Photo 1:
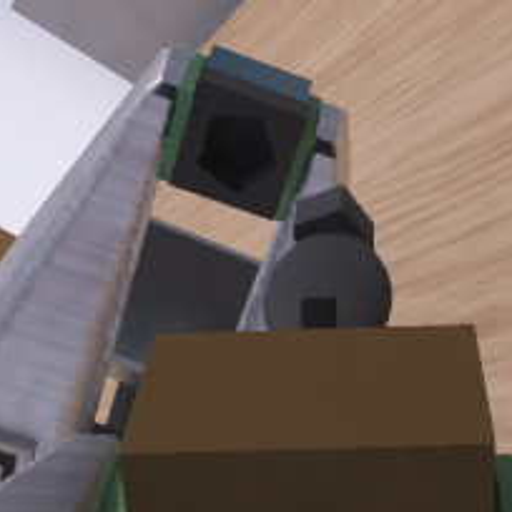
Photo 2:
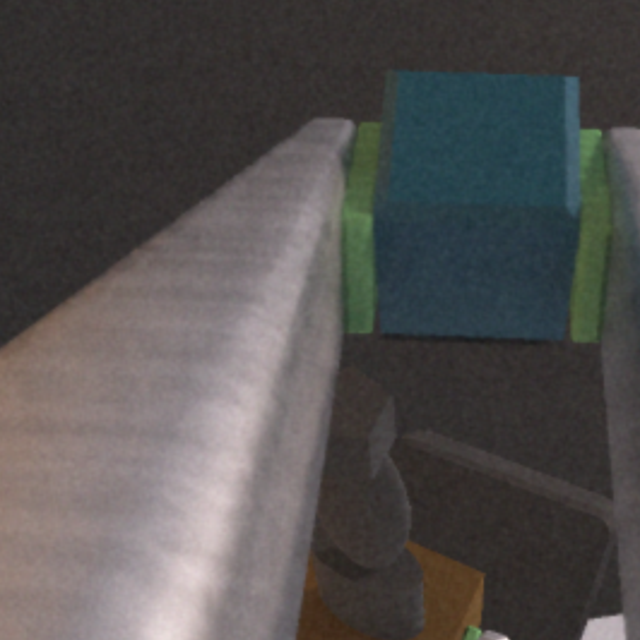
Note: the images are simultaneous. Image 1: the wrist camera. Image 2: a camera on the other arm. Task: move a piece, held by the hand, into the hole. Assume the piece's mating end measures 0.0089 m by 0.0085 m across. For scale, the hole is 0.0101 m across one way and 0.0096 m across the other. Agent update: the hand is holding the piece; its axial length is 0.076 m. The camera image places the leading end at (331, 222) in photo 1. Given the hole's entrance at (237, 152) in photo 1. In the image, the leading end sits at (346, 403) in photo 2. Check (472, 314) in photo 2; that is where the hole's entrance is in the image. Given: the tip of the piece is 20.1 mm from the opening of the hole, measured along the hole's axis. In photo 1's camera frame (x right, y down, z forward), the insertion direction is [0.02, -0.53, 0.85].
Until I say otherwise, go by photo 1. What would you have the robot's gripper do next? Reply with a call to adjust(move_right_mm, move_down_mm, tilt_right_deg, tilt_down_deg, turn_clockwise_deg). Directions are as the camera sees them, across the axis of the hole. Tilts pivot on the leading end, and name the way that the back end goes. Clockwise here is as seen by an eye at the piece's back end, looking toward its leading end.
adjust(-11.8, -2.8, 1, -2, 22)
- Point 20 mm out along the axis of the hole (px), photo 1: (226, 196)
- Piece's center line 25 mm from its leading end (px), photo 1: (327, 307)
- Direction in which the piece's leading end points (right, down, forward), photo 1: [0.04, -0.56, 0.83]
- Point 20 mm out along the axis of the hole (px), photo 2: (468, 419)
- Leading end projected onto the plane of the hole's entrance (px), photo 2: (331, 297)
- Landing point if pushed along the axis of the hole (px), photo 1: (332, 175)
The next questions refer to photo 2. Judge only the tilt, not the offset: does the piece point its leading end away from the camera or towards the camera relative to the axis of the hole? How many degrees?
2 degrees away
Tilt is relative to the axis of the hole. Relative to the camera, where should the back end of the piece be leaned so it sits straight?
Away from the camera
